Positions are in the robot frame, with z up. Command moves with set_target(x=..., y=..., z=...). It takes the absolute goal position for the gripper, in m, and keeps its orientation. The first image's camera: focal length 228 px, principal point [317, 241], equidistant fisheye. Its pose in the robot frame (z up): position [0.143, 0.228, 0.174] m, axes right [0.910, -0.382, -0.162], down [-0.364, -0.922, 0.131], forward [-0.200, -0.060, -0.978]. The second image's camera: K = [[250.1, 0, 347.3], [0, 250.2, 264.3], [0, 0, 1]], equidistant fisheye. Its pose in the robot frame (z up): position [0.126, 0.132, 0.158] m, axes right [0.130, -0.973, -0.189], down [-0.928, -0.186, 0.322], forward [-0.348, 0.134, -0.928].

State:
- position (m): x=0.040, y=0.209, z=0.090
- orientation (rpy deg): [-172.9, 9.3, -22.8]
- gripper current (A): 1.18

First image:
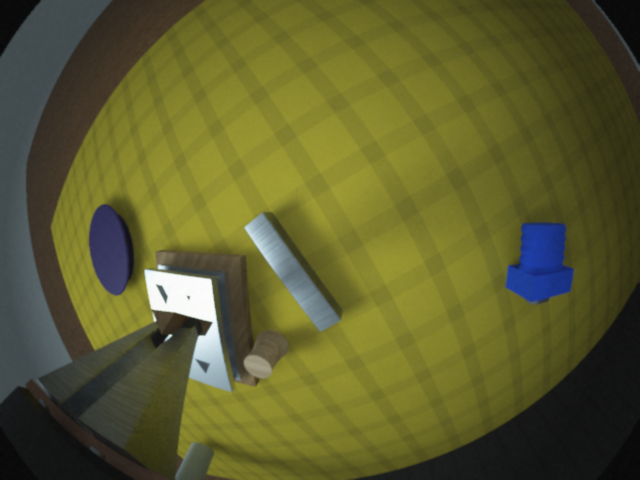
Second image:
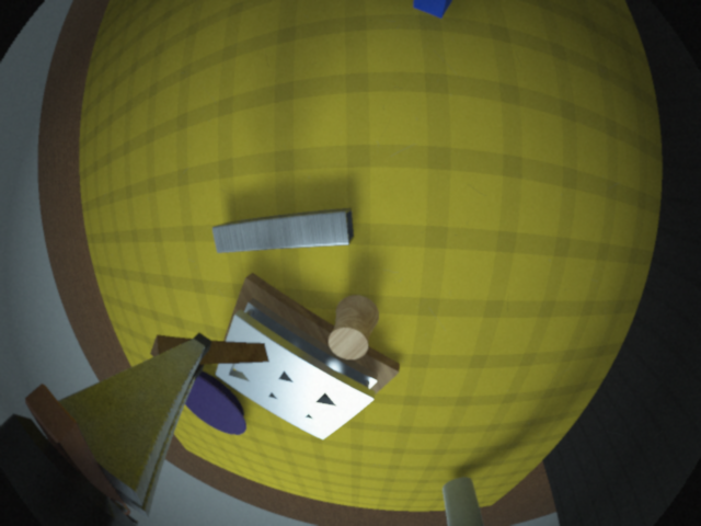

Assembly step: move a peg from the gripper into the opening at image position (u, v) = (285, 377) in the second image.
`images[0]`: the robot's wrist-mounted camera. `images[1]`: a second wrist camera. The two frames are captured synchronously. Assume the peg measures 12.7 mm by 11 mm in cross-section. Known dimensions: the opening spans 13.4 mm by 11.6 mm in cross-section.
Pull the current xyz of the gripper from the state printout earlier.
x=0.040, y=0.209, z=0.090

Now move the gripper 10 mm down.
set_target(x=0.040, y=0.209, z=0.080)
